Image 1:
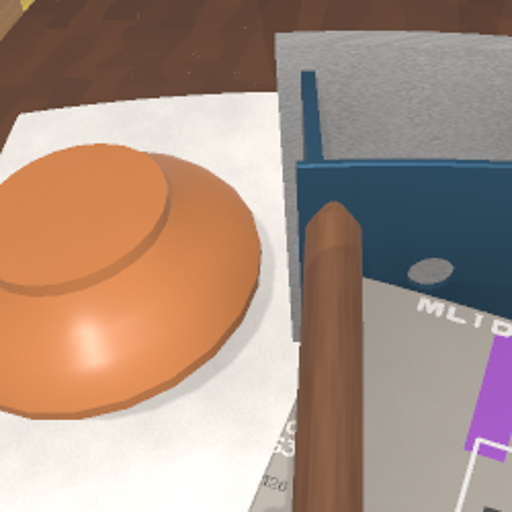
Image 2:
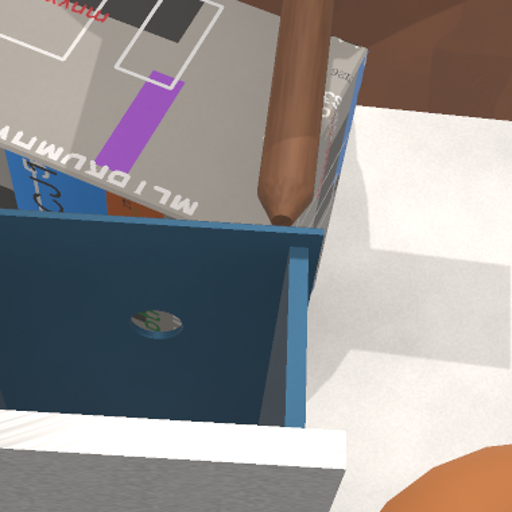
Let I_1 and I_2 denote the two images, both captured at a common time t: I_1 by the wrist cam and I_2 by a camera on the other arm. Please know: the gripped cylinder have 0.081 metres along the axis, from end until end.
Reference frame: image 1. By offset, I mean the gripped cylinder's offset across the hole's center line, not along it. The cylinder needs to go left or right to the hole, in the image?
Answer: Right
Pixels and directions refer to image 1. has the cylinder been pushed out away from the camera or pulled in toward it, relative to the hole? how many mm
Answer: pulled in toward the camera, 27 mm
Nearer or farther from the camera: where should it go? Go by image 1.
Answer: farther
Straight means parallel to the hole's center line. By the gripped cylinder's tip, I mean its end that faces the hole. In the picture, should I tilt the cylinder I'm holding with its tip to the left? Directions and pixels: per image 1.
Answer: Yes
